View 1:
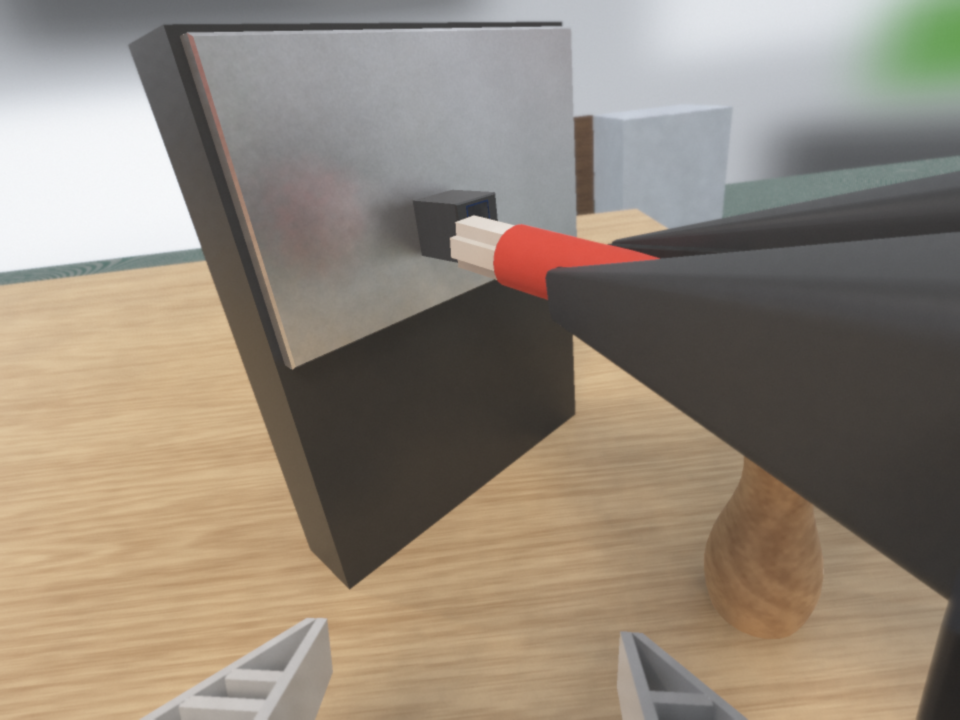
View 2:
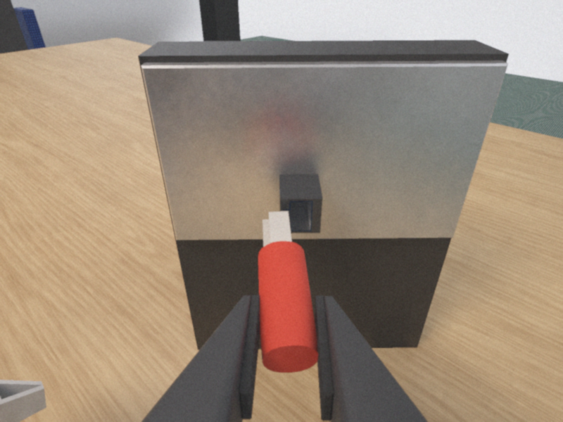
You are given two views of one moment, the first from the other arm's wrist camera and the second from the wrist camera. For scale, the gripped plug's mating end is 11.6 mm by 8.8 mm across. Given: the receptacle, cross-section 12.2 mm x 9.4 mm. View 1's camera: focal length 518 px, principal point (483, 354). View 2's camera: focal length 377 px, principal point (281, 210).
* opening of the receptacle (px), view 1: (479, 227)
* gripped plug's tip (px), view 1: (465, 241)
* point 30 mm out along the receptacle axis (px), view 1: (573, 239)
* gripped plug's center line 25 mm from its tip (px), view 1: (546, 264)
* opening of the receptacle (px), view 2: (300, 216)
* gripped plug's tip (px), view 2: (278, 223)
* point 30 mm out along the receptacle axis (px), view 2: (306, 276)
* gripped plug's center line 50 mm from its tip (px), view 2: (290, 359)
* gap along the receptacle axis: 2.4 mm
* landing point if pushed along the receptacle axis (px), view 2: (278, 219)
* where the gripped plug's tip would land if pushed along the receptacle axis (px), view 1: (458, 240)
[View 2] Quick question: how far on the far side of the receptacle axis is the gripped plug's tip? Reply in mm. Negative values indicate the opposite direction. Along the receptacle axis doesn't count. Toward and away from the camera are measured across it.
+0.9
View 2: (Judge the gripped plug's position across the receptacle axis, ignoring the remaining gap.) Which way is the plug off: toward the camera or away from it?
Away from the camera, 0.9 mm.
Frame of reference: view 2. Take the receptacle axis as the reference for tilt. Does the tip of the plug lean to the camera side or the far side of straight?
It leans to the camera side, by 7°.
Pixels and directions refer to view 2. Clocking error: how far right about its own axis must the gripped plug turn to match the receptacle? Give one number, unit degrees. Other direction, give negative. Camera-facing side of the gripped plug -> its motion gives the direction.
0
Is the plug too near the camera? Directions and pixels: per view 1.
Yes
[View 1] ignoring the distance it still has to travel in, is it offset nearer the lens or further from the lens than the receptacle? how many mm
nearer the lens, 6.9 mm
